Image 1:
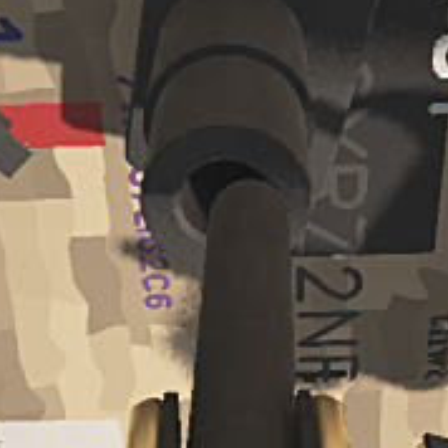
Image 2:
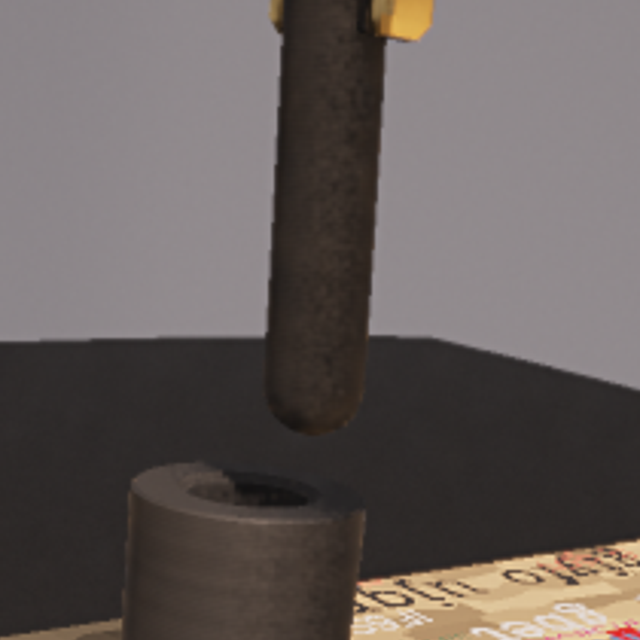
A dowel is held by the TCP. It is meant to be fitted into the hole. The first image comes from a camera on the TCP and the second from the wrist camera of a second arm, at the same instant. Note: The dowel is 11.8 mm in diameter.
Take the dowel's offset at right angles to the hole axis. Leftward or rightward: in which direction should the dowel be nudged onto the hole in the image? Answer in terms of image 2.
Leftward
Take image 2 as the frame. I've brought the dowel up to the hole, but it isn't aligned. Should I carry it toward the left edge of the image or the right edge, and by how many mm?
The left edge, 7 mm
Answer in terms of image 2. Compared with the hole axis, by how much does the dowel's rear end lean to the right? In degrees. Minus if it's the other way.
-2
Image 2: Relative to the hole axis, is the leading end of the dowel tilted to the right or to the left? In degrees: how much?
Right, 2°
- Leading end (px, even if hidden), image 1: (250,199)
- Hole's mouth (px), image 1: (226,204)
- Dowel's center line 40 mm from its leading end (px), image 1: (244,385)
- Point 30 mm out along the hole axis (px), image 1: (222,321)
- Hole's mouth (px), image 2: (249,488)
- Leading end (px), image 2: (310,433)
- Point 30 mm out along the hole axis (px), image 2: (271,235)
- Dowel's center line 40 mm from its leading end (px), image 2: (331,89)
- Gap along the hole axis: 0.007 m
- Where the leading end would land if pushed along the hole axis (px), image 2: (304,493)
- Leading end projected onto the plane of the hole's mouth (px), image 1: (249,175)
